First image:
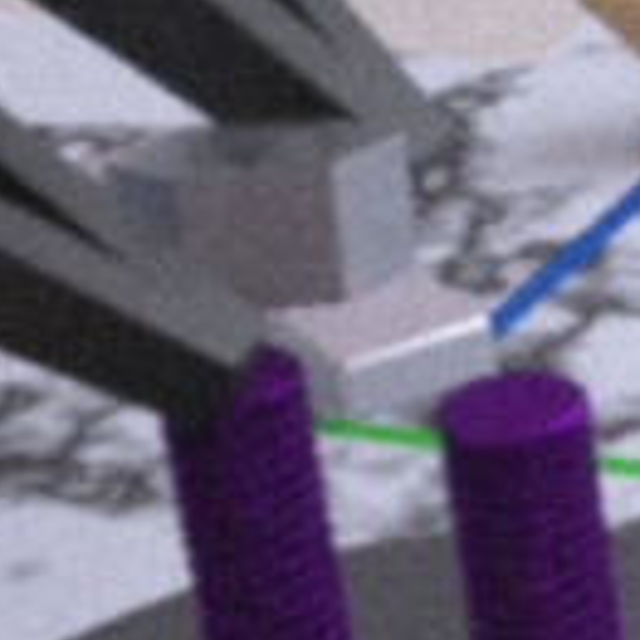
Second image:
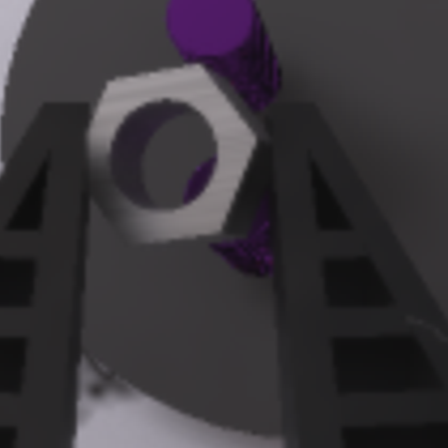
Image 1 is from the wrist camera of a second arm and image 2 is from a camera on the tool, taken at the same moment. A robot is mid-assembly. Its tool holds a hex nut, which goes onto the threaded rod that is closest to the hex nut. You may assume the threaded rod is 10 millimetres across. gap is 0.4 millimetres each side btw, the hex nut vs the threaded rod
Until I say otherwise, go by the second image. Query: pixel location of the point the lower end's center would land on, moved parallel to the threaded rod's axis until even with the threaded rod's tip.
(201, 176)
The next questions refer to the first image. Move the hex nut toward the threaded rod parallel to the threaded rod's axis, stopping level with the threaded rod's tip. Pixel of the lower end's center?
(285, 357)
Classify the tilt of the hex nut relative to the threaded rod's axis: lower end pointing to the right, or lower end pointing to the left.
left
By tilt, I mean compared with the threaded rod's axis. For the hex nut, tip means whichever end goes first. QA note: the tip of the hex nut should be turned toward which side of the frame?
Right
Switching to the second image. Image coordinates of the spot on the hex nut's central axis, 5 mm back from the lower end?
(175, 159)
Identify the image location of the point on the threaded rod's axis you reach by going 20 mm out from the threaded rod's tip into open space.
(199, 158)
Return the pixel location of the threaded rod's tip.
(230, 198)
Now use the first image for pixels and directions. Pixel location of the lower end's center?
(271, 281)
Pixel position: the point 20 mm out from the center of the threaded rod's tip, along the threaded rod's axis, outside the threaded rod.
(170, 74)
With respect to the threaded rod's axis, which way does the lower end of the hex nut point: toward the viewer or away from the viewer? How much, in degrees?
toward, 10 degrees
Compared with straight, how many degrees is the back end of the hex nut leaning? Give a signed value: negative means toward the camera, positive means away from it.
+10°
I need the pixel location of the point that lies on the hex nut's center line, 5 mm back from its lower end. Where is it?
(261, 202)
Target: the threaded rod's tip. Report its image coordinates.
(227, 373)
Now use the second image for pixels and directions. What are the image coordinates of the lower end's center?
(192, 165)
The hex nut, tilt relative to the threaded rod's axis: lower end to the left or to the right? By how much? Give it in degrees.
right, 10 degrees
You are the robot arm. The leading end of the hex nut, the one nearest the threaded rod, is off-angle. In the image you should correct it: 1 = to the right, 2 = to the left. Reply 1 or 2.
2
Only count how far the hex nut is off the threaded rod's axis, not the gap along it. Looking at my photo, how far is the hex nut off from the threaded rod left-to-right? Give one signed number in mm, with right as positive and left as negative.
-3.0 mm
